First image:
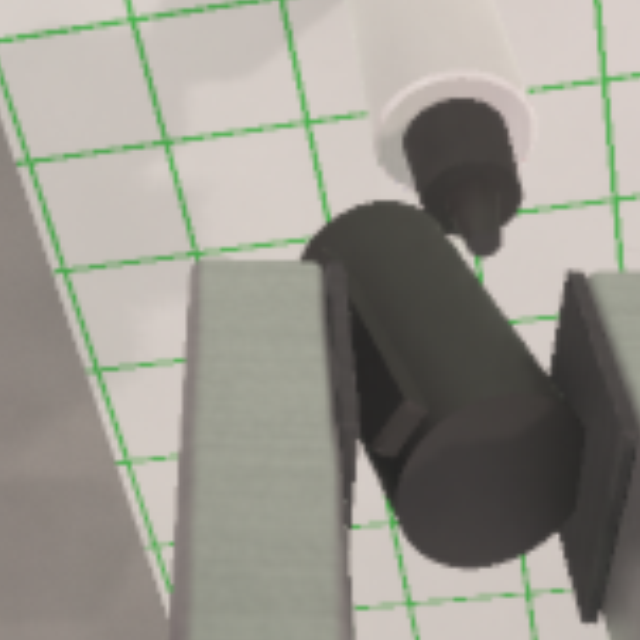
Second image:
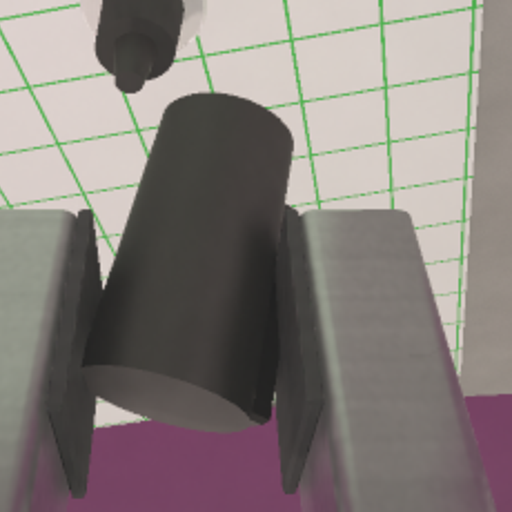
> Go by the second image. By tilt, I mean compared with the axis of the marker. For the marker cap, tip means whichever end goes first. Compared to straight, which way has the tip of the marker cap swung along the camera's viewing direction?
Toward the camera

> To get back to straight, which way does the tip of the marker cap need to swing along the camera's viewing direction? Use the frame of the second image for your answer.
Away from the camera

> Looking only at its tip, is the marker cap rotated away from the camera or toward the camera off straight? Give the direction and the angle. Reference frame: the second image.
Toward the camera, 13°

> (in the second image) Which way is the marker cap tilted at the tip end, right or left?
Right

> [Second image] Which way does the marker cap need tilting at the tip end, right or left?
Left

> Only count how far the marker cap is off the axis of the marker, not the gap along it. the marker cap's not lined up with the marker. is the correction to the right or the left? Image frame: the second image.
to the left

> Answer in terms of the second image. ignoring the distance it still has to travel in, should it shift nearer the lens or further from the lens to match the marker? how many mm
nearer the lens, 1.3 mm
